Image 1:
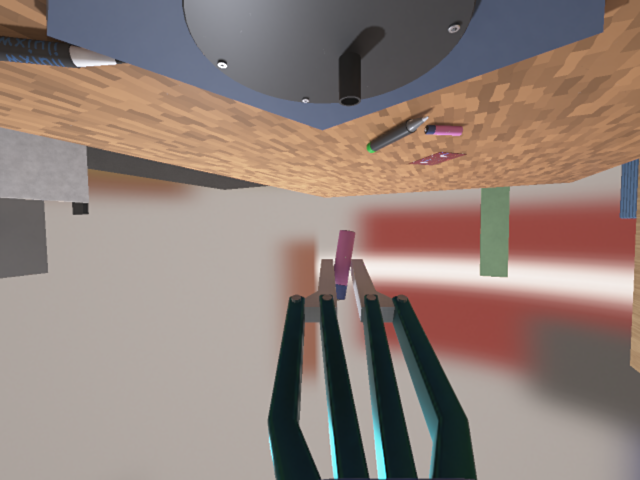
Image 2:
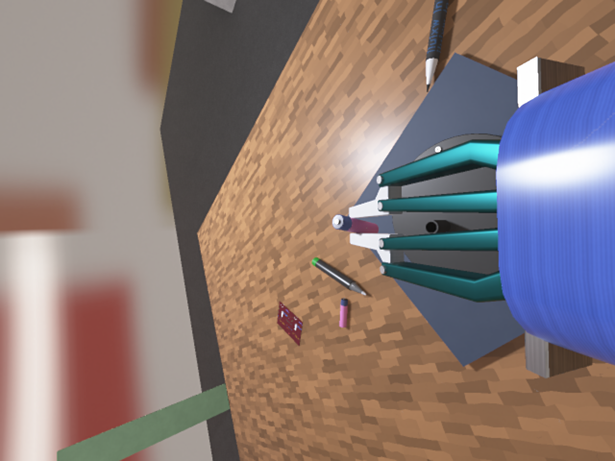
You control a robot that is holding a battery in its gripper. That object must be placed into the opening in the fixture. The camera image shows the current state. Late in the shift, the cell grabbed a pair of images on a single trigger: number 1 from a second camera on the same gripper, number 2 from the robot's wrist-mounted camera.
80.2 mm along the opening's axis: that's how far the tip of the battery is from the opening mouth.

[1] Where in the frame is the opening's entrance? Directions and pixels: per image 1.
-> [349, 101]
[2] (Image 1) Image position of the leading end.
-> [347, 231]
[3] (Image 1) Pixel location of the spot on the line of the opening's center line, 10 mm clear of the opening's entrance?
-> [350, 118]
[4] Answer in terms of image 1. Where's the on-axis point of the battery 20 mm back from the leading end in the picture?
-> [342, 261]
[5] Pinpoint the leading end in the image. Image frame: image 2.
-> [373, 229]
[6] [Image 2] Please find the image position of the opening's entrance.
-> [431, 227]
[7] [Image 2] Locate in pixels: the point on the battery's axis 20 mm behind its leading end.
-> [358, 226]
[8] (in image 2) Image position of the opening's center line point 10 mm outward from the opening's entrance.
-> [425, 227]
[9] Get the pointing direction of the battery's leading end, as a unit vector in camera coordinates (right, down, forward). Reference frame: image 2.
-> [0.72, 0.13, 0.68]
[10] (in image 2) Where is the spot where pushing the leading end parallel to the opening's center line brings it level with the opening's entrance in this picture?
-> [425, 226]
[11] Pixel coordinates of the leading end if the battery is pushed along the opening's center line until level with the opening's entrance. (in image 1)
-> [346, 105]
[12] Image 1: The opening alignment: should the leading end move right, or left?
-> Right
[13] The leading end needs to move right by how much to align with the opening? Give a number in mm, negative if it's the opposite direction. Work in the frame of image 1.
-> 1.9
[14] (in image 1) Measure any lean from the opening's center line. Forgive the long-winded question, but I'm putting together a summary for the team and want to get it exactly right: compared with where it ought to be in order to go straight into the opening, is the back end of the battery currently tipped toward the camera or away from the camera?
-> Toward
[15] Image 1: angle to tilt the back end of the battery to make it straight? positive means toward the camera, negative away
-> -7°
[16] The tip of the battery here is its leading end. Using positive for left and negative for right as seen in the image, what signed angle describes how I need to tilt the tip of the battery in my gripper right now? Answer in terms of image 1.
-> 9°
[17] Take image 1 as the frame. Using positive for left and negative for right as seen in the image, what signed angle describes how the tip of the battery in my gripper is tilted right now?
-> -9°
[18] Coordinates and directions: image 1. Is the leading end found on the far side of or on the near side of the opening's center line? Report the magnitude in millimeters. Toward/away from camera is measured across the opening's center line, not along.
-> 5.5 mm to the far side
